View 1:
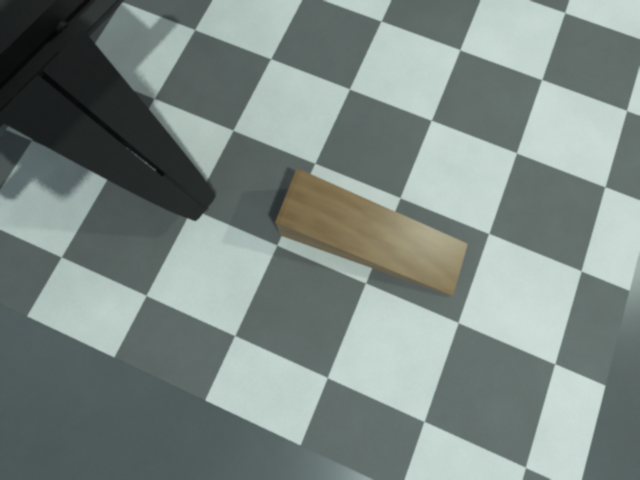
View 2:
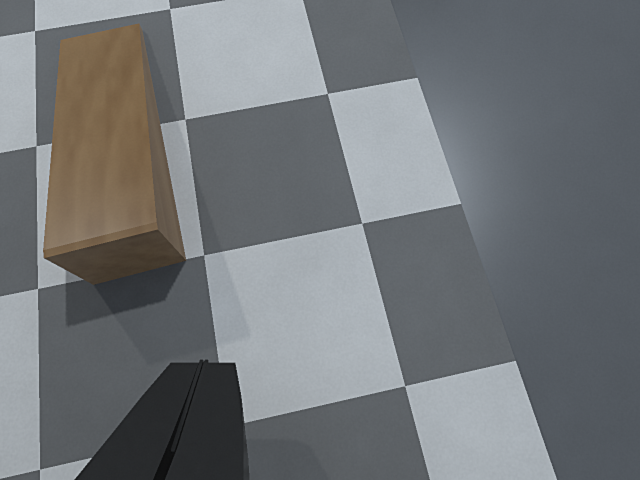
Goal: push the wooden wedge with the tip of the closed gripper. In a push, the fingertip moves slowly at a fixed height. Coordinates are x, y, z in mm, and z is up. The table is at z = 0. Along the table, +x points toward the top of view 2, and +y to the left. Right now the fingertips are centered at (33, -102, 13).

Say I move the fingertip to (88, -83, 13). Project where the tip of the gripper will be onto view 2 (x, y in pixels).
(155, 175)

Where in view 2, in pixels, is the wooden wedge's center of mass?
(113, 161)

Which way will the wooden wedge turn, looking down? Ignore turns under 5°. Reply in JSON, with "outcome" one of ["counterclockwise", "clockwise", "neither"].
{"outcome": "counterclockwise"}

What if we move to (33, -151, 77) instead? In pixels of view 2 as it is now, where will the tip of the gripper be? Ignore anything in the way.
(531, 364)

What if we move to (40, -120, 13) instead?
(282, 354)
